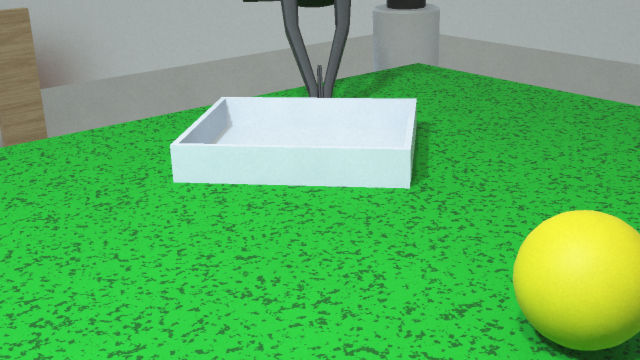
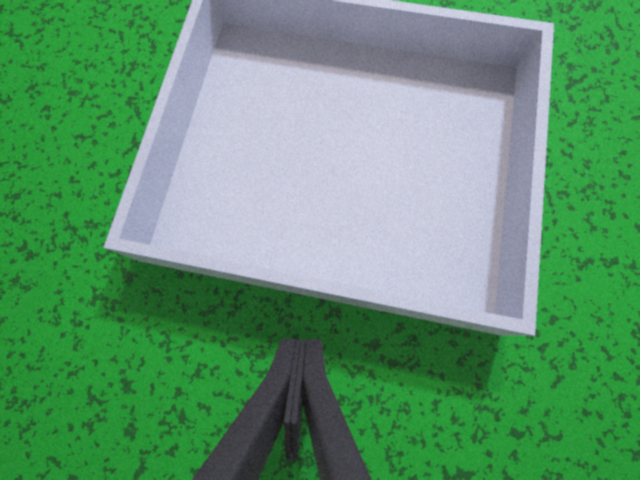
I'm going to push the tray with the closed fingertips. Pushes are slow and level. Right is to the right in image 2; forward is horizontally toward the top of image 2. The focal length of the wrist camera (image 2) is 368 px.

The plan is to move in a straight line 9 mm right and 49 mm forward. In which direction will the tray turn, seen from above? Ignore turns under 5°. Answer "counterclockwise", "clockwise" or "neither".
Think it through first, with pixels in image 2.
The push goes from [301, 354] to [327, 224].
In image 2, it goes mostly up.
The center of mass is at [342, 150].
The push's line passes through the center of mass.
Pushing up, through the center of mass, slides it with almost no turn.
Answer: neither

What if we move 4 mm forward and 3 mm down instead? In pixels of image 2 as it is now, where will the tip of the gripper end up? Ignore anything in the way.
[302, 344]

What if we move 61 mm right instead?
[474, 355]
